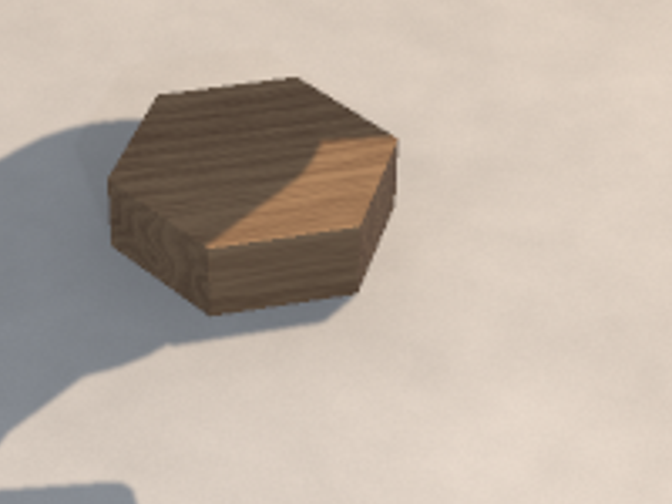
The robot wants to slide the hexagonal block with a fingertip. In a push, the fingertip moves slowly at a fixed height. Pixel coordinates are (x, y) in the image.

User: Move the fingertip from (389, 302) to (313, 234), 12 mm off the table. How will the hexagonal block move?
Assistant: It slides along with almost no turn.
